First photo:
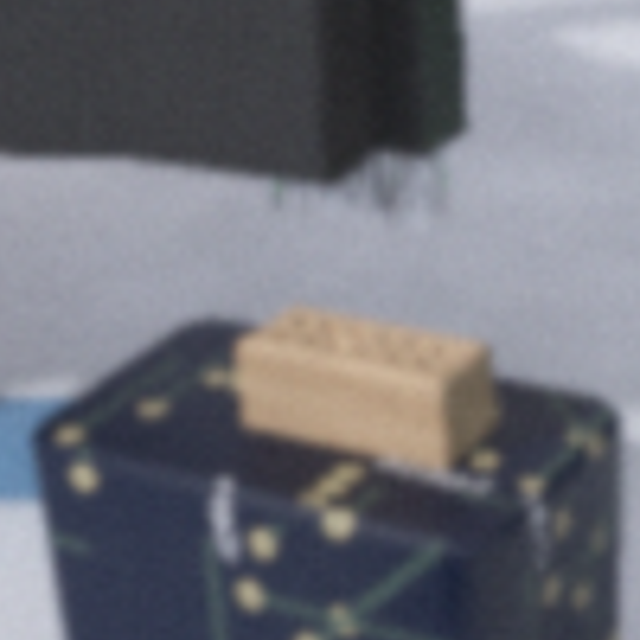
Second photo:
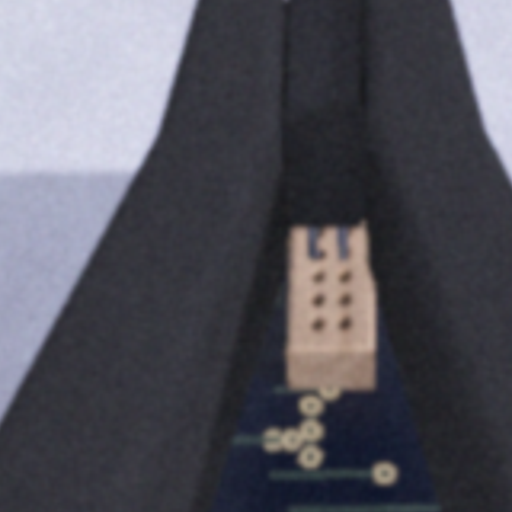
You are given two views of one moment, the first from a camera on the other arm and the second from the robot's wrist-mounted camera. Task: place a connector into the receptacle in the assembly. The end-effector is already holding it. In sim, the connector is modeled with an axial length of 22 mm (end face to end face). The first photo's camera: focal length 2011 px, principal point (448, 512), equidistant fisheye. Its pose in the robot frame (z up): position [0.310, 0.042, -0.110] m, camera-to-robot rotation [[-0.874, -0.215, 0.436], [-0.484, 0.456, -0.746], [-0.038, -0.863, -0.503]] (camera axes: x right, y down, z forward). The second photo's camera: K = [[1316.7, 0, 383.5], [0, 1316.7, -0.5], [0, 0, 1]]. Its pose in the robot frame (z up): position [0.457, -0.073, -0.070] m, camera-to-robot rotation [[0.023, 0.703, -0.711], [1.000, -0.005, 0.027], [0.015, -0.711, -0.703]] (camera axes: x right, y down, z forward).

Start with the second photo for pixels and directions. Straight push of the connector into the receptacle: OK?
Yes. It's lined up and straight, so push it straight in.
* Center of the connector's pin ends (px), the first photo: (356, 211)
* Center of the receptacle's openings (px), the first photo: (363, 341)
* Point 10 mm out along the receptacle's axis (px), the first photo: (355, 220)
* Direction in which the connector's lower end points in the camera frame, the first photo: [0.04, 0.86, 0.50]
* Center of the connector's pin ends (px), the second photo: (328, 196)
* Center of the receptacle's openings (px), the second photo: (331, 264)
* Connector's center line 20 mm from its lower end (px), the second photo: (325, 43)
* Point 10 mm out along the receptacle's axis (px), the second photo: (329, 201)
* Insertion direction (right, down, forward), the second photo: [-0.02, 0.71, 0.70]
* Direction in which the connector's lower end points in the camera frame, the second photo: [-0.02, 0.71, 0.70]
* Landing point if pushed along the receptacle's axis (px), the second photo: (330, 264)
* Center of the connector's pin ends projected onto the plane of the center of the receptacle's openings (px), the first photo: (364, 341)

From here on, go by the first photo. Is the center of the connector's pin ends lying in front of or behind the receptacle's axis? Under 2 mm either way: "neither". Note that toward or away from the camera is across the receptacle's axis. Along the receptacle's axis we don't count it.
neither

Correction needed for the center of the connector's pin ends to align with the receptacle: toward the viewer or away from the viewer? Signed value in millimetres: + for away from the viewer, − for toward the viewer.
0
